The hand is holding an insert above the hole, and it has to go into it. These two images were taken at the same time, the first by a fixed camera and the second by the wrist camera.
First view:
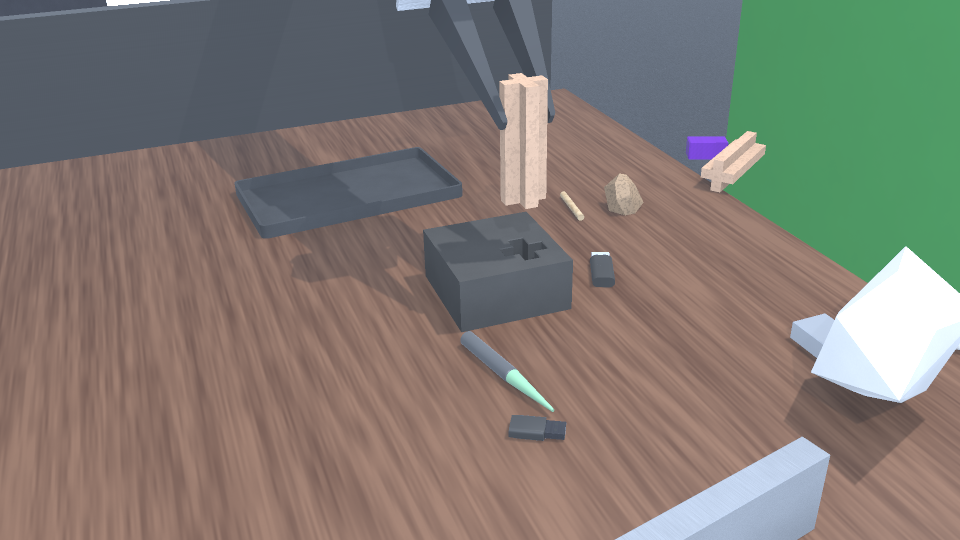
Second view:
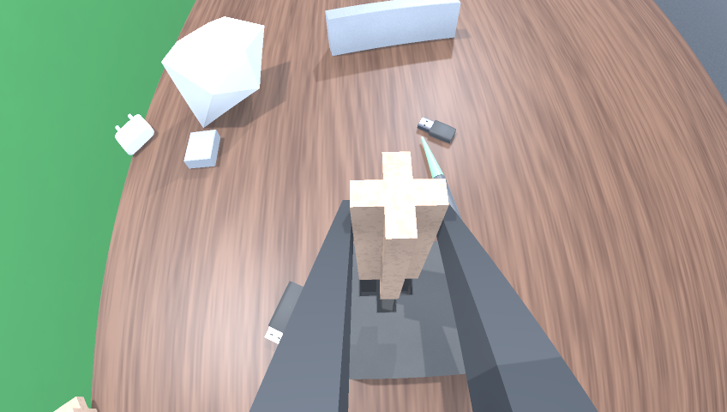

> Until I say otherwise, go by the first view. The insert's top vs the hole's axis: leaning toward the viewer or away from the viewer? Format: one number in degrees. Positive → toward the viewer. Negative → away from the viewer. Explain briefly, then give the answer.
If it were straight, the insert would be seen about 65° from end-on
It's seen about 65° from end-on
Its top leans 65 - 65 = 0°
Answer: 0
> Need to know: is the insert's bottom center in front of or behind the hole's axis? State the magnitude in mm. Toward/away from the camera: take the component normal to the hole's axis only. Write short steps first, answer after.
The first view: bottom at (523, 199), hole at (523, 248)
The second view: bottom at (388, 270), hole at (385, 286)
Let g be the gap along the axis, d the offset away from the first view's camera, and s the offset to the right in the first view
s ≈ -0.4 mm
In the first view it looks 35.1 mm out along the axis: 0.89 g + 0.47 d = 35.1
In the second view it looks 8.5 mm out along the axis: 0.24 g - 0.94 d + 0.23 s = 8.5
Solving: g = 39.0 mm, d = 0.8 mm
Answer: 0.8 mm behind
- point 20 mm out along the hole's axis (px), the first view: (524, 224)
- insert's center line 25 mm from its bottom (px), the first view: (523, 166)
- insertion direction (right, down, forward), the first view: [0.02, 0.87, 0.49]
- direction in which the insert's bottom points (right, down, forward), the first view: [0.02, 0.87, 0.49]
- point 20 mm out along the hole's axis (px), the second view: (387, 278)
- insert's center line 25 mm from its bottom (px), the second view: (390, 255)
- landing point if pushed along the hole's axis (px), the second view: (386, 287)
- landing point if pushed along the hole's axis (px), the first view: (523, 248)
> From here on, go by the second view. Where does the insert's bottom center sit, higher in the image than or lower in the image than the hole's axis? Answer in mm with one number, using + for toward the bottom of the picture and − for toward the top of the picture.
+1.0
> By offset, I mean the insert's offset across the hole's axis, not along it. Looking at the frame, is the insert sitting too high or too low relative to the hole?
Too low
